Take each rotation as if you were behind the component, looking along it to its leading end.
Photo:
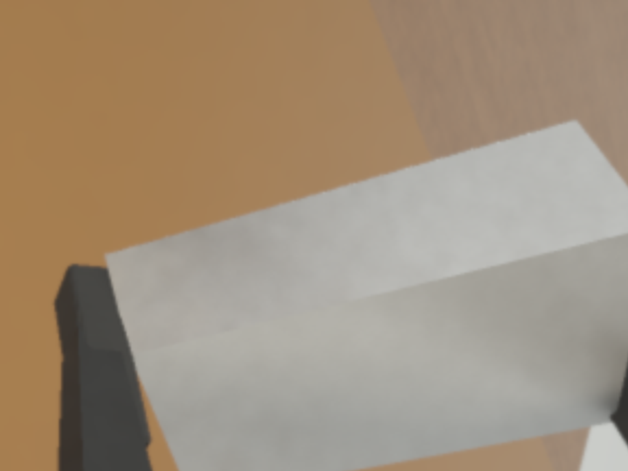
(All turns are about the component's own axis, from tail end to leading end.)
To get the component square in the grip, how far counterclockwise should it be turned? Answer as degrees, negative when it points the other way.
-30.4
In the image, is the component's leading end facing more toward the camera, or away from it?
away
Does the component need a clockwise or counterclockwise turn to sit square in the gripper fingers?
clockwise
